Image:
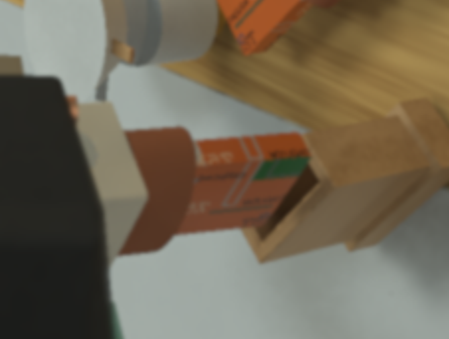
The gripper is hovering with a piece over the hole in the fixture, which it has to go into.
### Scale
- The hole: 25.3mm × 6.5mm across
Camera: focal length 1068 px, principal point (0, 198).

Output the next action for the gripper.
Tilt the piece's rear end 6° down in the image and 8° closer to the camera, pivoting on its tip. Twist it 4° clockwise, as seen from its rear end. Move the piece 4 mm down in the image and 13 mm farther from the camera. Then push it straight in.
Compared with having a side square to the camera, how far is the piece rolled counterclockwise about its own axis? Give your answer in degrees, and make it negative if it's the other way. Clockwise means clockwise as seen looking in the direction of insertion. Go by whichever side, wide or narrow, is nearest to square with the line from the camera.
33
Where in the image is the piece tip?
(282, 180)
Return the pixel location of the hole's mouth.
(279, 201)
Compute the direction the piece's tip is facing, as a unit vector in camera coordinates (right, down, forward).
[0.95, -0.09, 0.30]
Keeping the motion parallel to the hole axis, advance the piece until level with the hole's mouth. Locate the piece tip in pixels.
(314, 173)
